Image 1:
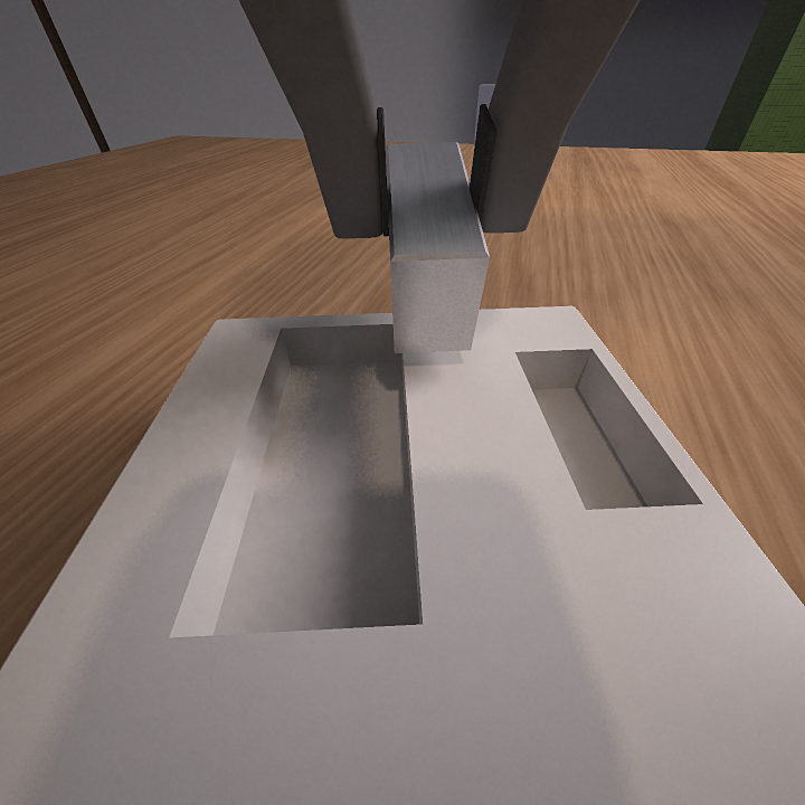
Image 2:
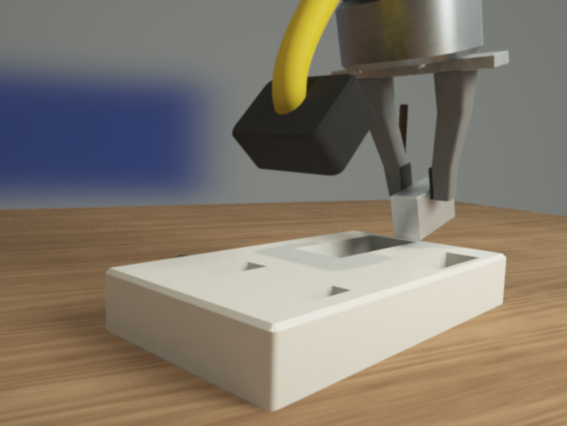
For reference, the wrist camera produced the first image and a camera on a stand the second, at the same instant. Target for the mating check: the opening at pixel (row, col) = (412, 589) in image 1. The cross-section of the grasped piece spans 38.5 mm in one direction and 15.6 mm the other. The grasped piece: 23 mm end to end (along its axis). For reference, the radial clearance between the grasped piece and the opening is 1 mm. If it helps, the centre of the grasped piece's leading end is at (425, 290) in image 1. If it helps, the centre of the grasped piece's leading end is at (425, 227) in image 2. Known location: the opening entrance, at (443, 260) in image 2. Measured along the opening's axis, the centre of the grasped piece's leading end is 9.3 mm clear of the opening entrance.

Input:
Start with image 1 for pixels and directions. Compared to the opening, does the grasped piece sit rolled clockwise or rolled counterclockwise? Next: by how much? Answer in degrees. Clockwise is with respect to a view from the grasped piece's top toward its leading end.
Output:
0°
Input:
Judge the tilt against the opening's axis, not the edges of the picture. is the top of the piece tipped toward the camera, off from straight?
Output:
yes
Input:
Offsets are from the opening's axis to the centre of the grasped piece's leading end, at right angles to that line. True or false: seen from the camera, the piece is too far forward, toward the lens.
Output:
False
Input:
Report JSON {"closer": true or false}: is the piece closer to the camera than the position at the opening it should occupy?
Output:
{"closer": false}
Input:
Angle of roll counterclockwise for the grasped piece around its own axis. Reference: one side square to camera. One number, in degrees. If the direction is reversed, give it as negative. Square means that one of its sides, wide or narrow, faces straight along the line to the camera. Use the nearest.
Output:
+6
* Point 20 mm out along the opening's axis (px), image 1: (630, 317)
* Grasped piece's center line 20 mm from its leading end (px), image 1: (429, 207)
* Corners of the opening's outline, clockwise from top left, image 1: (514, 352), (592, 349), (703, 504), (585, 509)
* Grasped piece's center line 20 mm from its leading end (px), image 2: (422, 192)
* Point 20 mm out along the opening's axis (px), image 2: (445, 217)
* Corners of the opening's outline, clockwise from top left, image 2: (403, 262), (446, 252), (479, 257), (439, 269)
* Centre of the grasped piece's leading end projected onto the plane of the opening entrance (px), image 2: (424, 243)
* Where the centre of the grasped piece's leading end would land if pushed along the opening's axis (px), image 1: (424, 325)
